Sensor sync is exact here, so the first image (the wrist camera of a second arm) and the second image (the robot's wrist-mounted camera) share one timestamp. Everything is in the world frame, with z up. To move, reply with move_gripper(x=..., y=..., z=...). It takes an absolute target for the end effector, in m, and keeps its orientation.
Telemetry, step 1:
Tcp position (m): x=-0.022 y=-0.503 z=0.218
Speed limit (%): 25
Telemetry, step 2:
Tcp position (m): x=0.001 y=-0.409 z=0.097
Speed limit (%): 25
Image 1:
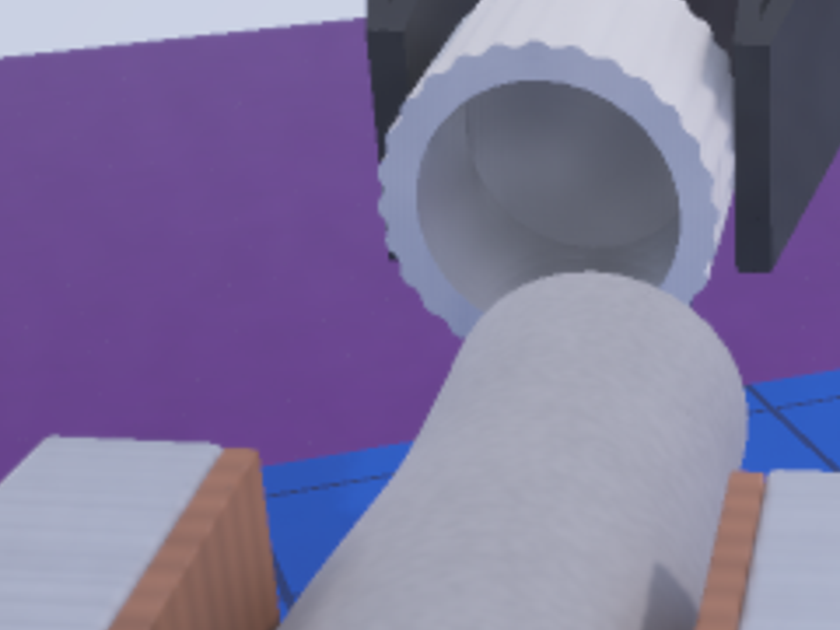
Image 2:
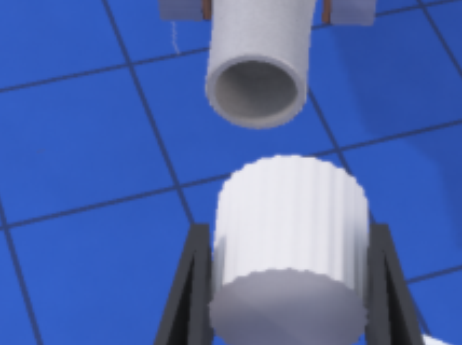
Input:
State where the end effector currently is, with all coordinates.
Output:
x=0.001 y=-0.409 z=0.097

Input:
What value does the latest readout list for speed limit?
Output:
25%
